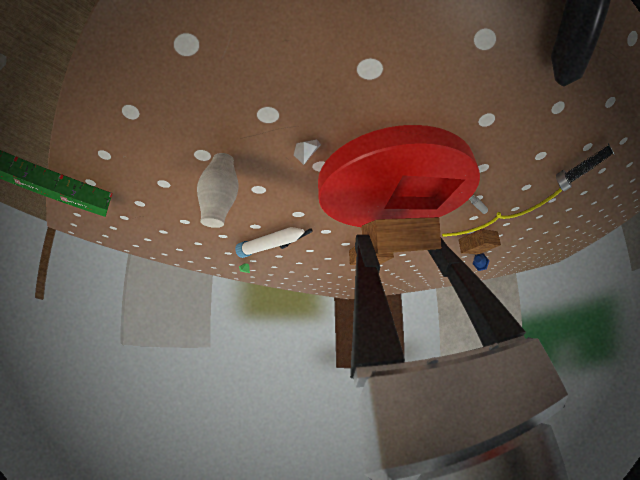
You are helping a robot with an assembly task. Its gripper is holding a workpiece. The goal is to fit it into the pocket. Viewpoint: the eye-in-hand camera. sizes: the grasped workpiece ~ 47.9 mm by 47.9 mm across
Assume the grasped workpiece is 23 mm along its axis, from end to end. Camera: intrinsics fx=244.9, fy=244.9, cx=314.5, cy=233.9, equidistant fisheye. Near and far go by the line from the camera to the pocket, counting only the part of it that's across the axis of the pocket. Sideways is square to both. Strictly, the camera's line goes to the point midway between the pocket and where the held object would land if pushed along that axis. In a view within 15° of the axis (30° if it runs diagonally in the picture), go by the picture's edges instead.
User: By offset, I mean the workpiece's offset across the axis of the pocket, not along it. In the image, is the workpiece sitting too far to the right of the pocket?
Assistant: No
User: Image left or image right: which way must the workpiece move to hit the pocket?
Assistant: Image right
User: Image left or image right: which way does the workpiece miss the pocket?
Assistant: Image left
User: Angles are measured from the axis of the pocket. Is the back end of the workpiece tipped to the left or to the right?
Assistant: left
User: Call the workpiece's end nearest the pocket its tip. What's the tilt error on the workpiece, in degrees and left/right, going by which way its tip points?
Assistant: 6° right
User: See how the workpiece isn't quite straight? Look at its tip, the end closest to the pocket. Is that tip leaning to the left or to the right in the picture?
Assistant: Right
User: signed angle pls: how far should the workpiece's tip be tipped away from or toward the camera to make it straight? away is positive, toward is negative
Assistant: +16°
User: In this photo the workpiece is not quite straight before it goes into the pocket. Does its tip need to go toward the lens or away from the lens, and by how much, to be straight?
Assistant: Away from the lens, 16°
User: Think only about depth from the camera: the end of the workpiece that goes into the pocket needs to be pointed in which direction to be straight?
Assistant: Away from the camera
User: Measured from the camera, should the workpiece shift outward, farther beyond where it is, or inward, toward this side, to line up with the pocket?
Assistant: Inward
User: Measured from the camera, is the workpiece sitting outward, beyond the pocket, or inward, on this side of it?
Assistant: Outward
